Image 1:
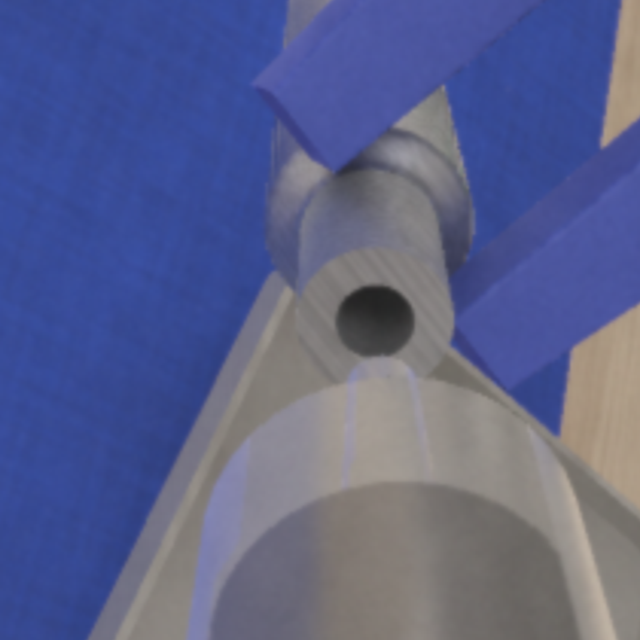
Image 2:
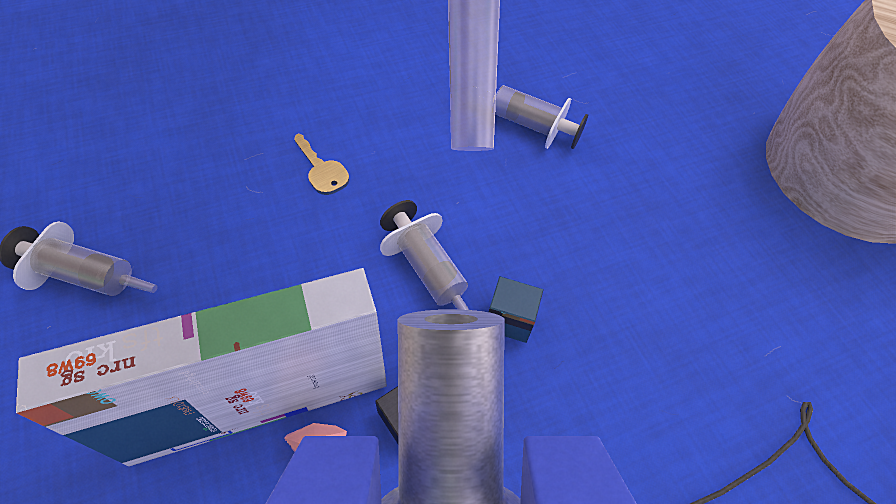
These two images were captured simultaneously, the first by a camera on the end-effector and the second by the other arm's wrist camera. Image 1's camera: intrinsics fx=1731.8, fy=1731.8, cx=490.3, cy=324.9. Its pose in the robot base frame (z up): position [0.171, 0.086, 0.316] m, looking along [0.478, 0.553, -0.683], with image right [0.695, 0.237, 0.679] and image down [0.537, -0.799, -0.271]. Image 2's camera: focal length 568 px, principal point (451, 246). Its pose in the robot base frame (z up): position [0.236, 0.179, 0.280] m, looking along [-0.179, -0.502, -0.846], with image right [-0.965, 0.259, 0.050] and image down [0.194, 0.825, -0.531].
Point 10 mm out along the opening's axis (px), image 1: (378, 376)
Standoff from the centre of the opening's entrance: 18 mm
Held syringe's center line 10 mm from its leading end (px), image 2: (473, 50)
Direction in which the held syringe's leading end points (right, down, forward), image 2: [-0.01, 1.00, 0.07]
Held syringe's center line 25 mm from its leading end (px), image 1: (395, 587)
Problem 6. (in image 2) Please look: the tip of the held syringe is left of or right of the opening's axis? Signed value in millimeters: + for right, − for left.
2
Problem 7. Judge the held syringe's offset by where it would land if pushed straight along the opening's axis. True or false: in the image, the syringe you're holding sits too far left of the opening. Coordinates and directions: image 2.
False
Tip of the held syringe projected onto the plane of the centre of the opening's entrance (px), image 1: (375, 286)
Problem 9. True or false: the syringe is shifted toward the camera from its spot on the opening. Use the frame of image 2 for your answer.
True
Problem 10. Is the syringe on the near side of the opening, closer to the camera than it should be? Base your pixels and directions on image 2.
Yes
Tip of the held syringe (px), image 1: (382, 387)
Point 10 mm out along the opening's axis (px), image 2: (451, 227)
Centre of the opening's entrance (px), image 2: (451, 318)
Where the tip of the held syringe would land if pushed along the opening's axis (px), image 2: (471, 321)
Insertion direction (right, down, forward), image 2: [0.00, 1.00, 0.07]
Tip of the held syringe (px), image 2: (472, 148)
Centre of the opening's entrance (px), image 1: (375, 322)
